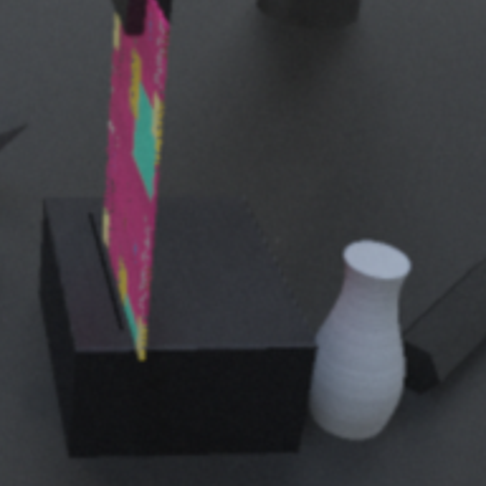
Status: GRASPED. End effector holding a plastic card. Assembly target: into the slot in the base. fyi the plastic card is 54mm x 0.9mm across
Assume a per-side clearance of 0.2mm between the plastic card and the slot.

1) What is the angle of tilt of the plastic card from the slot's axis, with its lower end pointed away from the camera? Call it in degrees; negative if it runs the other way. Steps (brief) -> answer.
Lower end at (121, 292)
50 mm back along its center line: (132, 120)
If it were straight, that would be at (137, 123)
The difference has a component of 2.0 px away from the camera
At about 1.95 px/mm, that's 2.0 / 1.95 = 1.0 mm
Its back end leans asin(1.0 / 50) = 1° that way, so its lower end points toward the camera
Final answer: -1
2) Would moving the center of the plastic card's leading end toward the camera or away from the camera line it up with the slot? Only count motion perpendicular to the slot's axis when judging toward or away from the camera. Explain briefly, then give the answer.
Lower end at (121, 292), slot at (104, 266)
Gap along the axis ≈ 5.4 mm
Pushed straight in, it lands at (120, 309)
Its miss has a component of 40.9 px toward the camera
Scale that way ≈ 2.23 px/mm
Offset = 40.9 / 2.23 = 18.3 mm
Final answer: Away
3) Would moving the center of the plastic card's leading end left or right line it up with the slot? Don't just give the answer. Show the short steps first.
Lower end at (121, 292), slot at (104, 266)
Gap along the axis ≈ 5.4 mm
Pushed straight in, it lands at (120, 309)
Its miss has a component of 19.6 px right
Scale that way ≈ 3.77 px/mm
Offset = 19.6 / 3.77 = 5.2 mm
Final answer: Left
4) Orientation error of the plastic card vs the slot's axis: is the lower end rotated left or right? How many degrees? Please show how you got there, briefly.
Lower end at (121, 292)
50 mm back along its center line: (132, 120)
If it were straight, that would be at (137, 123)
The difference has a component of 4.6 px left
At about 4.2 px/mm, that's 4.6 / 4.2 = 1.1 mm
Its back end leans asin(1.1 / 50) = 1° that way, so its lower end points right
Final answer: Right, 1°
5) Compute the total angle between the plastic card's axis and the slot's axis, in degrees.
2°
